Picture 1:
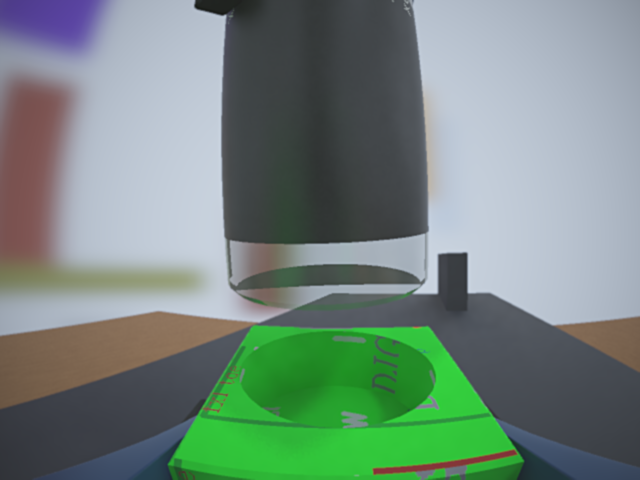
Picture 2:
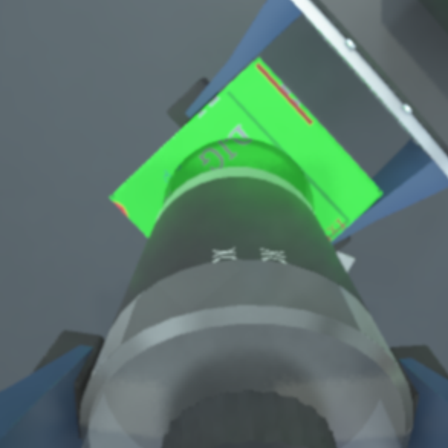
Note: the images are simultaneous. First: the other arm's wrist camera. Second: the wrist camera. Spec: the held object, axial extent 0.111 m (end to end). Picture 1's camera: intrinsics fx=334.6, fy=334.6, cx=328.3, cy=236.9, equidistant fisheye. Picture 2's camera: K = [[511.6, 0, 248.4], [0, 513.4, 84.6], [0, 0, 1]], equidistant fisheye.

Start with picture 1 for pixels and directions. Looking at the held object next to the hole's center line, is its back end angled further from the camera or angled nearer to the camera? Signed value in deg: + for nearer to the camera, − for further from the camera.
0
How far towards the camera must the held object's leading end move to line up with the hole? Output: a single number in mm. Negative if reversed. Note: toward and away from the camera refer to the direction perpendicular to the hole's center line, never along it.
3.7
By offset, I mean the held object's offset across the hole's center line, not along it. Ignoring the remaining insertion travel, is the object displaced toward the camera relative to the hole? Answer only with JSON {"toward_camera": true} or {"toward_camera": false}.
{"toward_camera": false}
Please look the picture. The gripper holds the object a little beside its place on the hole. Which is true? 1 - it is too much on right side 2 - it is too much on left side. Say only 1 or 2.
2
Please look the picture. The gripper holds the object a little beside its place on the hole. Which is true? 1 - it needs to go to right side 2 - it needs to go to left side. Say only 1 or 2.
1
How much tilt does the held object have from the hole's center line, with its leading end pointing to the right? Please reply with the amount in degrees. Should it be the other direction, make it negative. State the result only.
2
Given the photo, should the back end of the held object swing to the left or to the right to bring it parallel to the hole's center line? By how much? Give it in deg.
Right, 2 degrees
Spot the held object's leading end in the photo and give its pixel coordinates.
(328, 281)
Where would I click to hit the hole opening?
(337, 367)
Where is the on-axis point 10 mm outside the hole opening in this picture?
(338, 338)
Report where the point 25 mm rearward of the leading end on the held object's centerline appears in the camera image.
(325, 195)
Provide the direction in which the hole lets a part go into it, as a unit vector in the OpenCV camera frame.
[-0.01, 0.99, 0.11]
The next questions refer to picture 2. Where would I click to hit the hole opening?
(238, 213)
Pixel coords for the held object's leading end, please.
(236, 247)
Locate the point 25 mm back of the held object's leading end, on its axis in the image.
(238, 278)
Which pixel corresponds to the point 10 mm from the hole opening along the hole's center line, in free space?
(238, 220)
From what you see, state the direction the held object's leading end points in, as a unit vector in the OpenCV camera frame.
[-0.04, -0.06, 1.00]
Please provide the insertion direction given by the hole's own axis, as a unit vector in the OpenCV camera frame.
[-0.02, -0.03, 1.00]
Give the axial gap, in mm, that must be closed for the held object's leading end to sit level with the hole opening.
26.8 mm
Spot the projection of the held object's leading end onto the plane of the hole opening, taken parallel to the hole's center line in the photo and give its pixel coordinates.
(237, 225)
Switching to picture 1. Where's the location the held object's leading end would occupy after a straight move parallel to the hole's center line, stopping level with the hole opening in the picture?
(327, 361)
